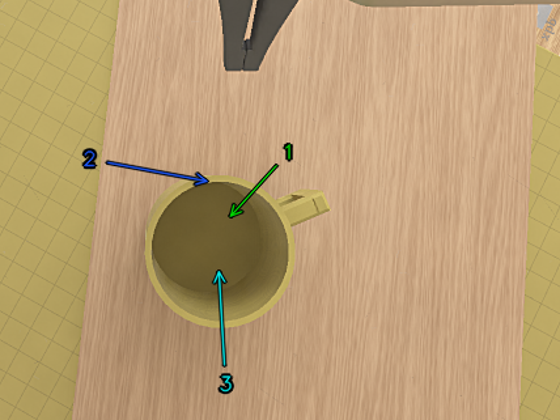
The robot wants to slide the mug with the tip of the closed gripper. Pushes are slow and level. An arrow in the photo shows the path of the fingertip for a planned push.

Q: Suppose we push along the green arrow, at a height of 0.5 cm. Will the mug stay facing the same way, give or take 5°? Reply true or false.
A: true
